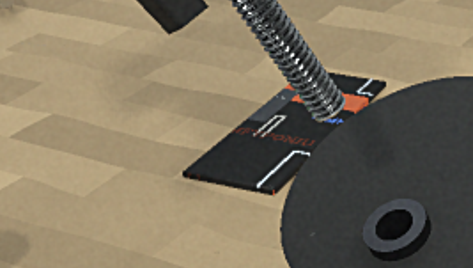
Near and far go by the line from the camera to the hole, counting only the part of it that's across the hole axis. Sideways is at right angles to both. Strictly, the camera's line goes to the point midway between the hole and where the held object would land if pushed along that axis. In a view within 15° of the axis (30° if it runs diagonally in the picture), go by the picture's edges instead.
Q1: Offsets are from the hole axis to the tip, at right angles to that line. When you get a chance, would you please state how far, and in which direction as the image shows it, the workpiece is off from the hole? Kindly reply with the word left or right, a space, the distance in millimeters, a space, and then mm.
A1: right 1 mm
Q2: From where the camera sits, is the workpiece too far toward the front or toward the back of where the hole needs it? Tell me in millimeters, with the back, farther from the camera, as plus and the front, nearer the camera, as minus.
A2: -1 mm
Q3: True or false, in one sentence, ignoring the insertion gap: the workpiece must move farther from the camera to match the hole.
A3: True, it must move farther from the camera.
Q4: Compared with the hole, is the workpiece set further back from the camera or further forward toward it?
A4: Further forward
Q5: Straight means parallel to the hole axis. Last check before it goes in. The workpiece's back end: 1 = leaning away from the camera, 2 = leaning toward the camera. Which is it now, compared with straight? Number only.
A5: 1
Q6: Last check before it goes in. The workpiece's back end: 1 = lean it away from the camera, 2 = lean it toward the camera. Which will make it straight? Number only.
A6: 2
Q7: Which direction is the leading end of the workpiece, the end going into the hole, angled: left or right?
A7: right
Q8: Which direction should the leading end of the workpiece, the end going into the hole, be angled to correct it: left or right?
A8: left
